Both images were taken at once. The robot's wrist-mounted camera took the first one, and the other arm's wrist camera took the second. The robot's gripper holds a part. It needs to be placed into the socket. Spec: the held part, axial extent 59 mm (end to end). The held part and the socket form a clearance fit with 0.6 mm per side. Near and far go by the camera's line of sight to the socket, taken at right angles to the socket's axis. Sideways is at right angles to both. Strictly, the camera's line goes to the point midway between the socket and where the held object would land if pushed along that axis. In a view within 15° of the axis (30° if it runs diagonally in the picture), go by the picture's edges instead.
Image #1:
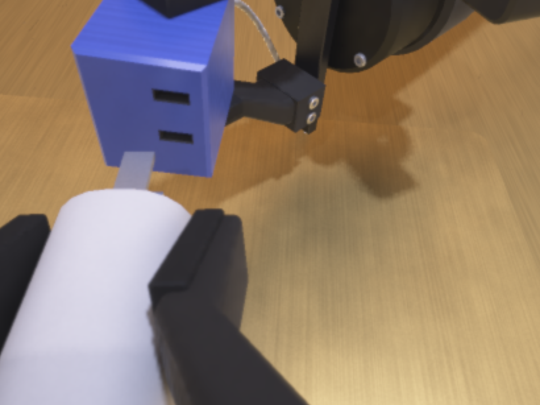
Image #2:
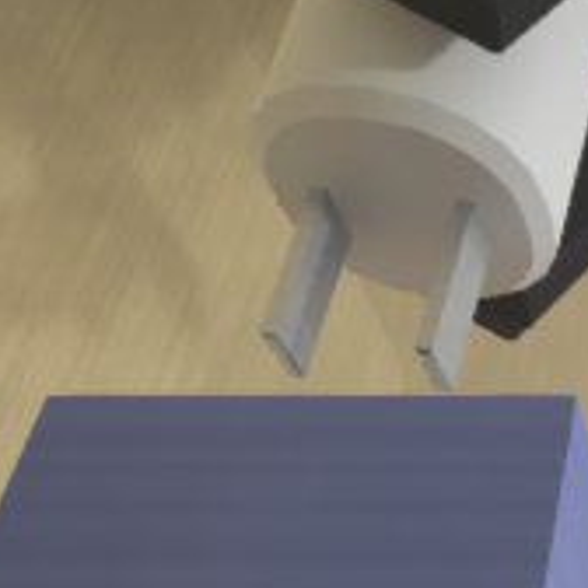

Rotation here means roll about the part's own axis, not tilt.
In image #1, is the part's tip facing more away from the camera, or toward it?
away
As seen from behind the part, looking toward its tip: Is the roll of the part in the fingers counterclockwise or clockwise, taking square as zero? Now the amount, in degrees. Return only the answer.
clockwise, 7°
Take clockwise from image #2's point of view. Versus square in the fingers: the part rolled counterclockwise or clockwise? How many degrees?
counterclockwise, 7°
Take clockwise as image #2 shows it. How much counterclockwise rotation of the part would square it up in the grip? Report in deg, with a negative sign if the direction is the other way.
-7
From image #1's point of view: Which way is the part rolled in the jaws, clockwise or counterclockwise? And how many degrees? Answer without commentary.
clockwise, 7°
